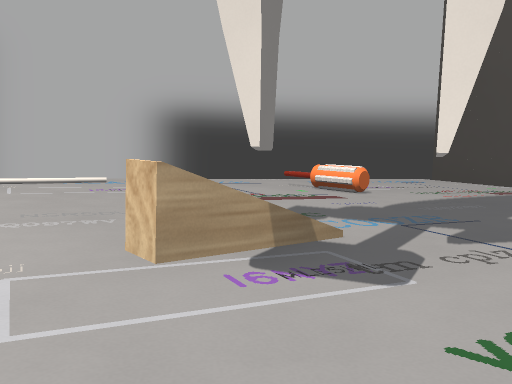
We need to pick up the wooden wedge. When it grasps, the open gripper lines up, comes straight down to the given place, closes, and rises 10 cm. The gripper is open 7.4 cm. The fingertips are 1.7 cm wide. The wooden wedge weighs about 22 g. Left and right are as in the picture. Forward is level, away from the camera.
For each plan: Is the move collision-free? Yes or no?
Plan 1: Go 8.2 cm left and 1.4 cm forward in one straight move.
Yes
